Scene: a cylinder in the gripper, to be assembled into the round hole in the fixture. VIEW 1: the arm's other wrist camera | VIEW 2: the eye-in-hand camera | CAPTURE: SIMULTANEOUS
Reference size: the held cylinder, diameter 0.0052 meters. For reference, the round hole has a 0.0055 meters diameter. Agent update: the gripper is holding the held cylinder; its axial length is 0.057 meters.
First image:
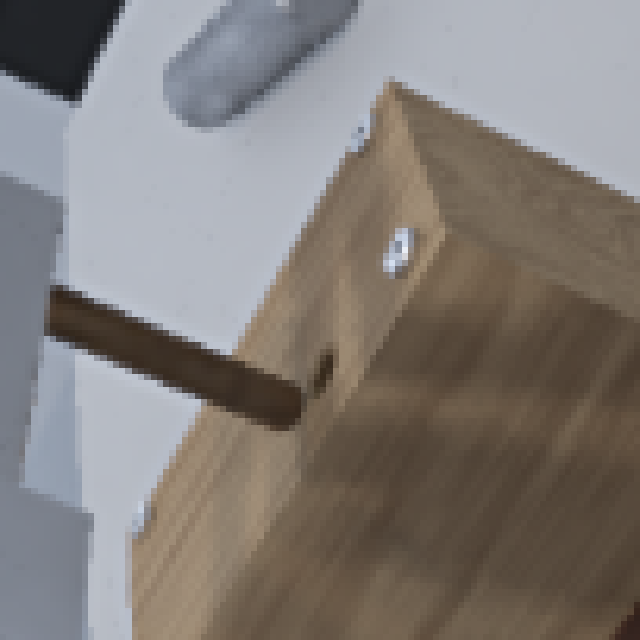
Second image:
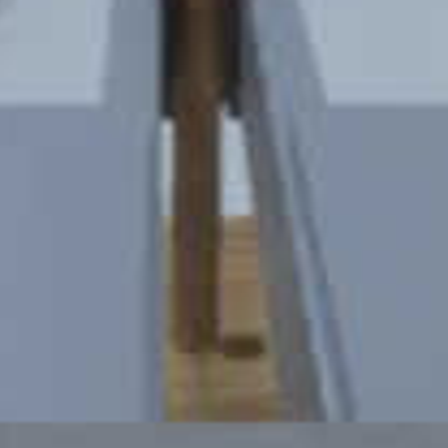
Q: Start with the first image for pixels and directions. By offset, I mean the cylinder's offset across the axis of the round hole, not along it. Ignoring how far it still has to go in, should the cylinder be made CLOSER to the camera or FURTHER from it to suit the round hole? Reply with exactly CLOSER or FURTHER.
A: CLOSER
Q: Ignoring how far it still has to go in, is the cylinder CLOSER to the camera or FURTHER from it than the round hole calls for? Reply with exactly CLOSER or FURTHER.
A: FURTHER
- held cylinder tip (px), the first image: (296, 411)
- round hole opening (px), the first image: (321, 372)
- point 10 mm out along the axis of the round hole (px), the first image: (233, 335)
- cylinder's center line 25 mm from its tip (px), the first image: (74, 319)
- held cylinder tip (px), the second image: (195, 346)
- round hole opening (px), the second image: (242, 344)
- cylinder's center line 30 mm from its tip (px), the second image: (197, 85)
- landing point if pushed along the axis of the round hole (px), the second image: (195, 347)
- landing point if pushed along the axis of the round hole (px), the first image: (297, 412)
